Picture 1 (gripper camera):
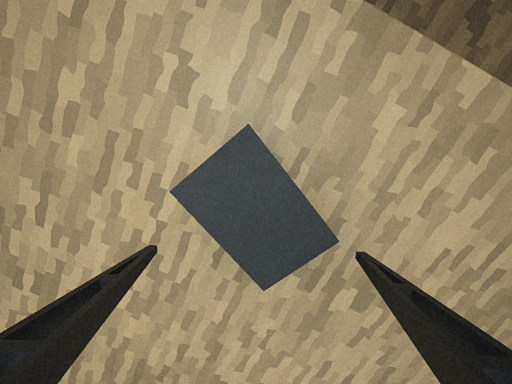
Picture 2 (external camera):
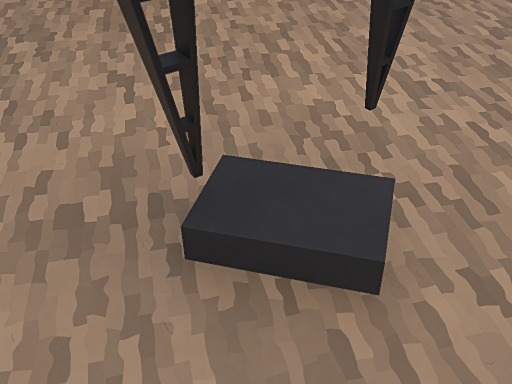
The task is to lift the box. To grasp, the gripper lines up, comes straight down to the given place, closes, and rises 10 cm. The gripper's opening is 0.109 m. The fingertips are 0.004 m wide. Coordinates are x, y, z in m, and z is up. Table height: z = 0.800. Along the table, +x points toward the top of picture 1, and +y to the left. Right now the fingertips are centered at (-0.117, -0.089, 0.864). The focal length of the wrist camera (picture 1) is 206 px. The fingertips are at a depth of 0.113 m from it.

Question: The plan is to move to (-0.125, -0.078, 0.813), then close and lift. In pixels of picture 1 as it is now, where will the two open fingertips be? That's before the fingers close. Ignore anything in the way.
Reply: (174, 223) and (311, 227)

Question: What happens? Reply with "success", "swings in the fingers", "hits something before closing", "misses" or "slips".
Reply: hits something before closing

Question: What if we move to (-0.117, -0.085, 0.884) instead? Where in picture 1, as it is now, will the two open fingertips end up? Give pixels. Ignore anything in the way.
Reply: (126, 272) and (366, 280)

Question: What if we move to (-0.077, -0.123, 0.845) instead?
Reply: (220, 170) and (408, 175)

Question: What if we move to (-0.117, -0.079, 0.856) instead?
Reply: (145, 241) and (331, 247)

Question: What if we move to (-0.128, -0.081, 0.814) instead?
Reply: (179, 227) and (315, 231)

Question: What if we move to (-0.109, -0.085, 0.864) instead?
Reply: (148, 236) and (350, 242)

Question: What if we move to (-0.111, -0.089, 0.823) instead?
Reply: (183, 211) and (331, 216)

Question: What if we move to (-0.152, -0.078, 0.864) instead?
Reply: (146, 301) and (328, 307)

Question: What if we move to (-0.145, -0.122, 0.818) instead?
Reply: (230, 248) and (366, 253)
